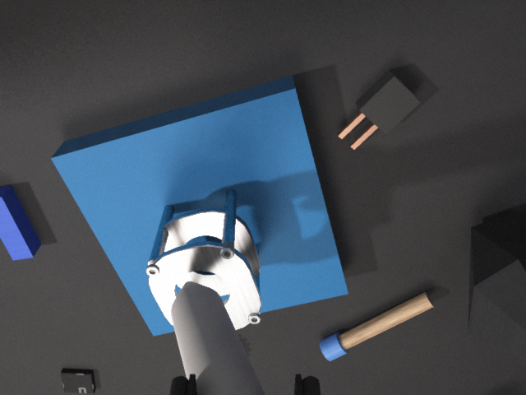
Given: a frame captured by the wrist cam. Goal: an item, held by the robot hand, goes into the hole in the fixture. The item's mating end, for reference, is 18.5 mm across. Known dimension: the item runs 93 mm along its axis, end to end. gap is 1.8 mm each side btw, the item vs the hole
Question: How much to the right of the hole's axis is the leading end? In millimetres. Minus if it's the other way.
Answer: -5.4
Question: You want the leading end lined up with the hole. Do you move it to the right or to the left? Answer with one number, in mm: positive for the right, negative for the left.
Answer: 5.4
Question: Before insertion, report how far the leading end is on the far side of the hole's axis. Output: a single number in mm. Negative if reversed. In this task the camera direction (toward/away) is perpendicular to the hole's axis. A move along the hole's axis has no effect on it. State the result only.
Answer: -4.4
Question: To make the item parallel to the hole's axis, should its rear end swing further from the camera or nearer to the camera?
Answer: further
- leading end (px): [189, 286]
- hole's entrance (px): [202, 292]
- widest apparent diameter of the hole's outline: 56 px
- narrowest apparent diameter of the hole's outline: 42 px
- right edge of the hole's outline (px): [230, 295]
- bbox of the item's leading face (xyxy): [183, 281, 195, 291]
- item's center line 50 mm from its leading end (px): [218, 370]
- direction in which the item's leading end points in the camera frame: [-0.29, -0.31, 0.90]
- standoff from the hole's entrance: 2.3 mm
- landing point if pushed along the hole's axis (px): [189, 282]
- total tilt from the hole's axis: 21 degrees
